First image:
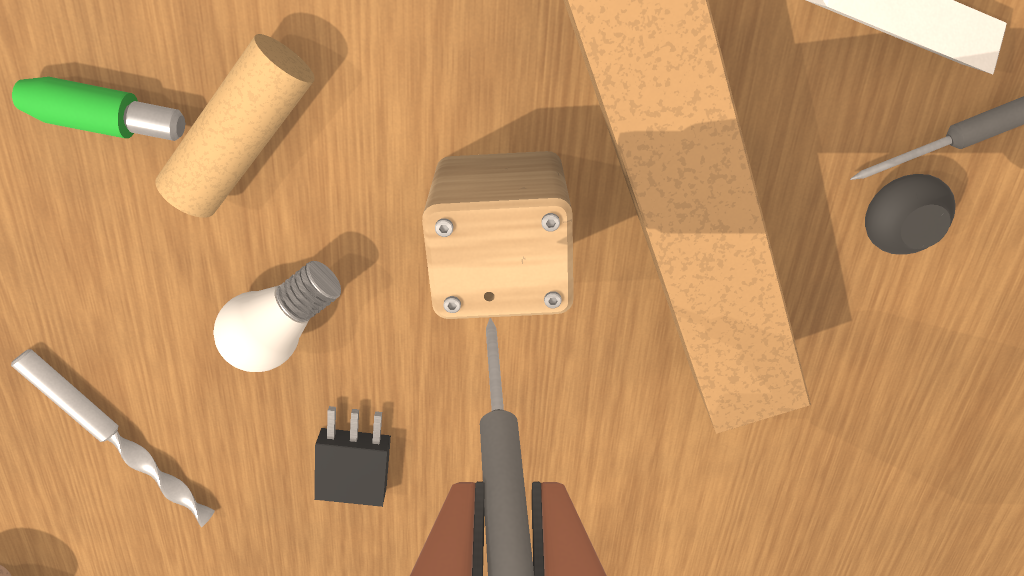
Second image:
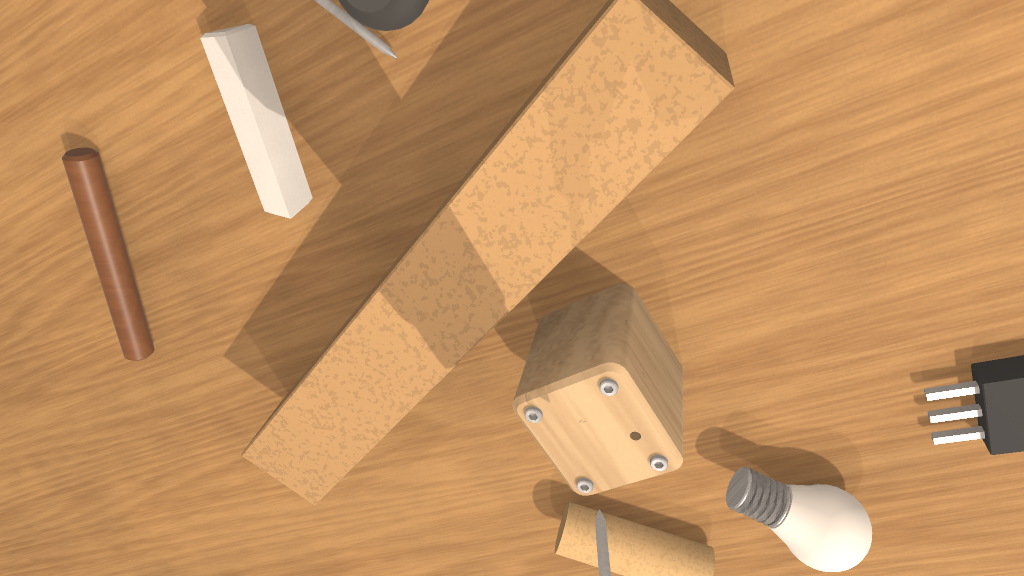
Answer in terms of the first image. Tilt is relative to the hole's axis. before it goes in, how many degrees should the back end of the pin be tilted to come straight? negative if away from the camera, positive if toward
+12°
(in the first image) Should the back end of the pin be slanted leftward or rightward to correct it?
It should be slanted leftward.
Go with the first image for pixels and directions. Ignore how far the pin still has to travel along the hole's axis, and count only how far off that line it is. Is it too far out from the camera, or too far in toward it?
Too far in toward the camera, 7 mm.
